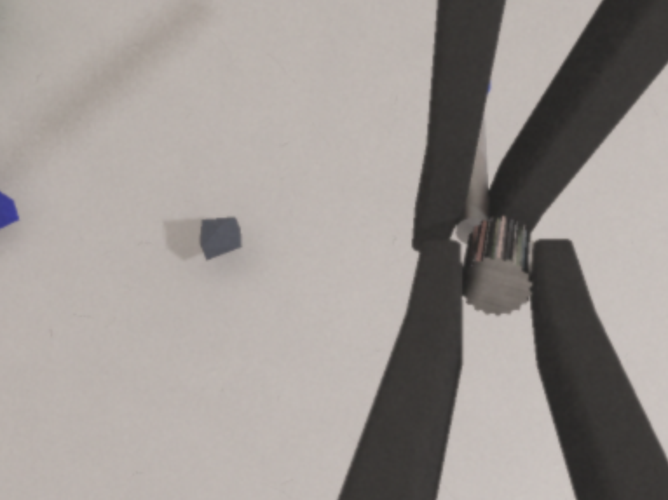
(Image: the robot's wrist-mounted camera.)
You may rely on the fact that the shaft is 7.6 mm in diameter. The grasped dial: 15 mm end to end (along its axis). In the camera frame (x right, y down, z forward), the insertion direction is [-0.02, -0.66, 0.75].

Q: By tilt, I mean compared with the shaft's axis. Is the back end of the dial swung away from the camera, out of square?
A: No
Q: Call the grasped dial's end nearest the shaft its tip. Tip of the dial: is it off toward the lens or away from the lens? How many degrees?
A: Away from the lens, 8°
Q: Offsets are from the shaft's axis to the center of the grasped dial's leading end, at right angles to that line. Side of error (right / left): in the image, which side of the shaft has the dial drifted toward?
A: Right
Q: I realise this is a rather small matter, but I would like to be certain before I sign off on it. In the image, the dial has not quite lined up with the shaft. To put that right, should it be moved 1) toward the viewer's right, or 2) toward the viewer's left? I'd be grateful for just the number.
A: 2
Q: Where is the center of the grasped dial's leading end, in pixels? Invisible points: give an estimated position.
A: (500, 245)
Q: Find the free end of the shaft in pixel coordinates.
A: (473, 231)
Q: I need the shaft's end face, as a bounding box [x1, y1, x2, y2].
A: [455, 218, 490, 244]
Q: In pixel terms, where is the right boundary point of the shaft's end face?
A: (490, 231)
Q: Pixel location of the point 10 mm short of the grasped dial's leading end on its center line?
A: (497, 273)
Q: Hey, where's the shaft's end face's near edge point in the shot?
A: (472, 218)
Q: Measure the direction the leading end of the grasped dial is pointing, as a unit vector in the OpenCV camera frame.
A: [0.09, -0.55, 0.83]
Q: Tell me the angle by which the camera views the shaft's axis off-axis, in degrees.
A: 40 degrees
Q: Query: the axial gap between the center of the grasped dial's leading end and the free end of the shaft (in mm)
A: 5.5 mm
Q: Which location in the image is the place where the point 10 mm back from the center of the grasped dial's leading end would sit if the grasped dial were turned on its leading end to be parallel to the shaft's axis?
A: (502, 278)
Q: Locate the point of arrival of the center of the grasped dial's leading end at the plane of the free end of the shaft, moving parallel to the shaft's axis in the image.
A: (499, 228)
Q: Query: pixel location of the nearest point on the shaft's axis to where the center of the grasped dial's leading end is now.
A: (473, 248)
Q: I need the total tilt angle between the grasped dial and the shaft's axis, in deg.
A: 10 degrees
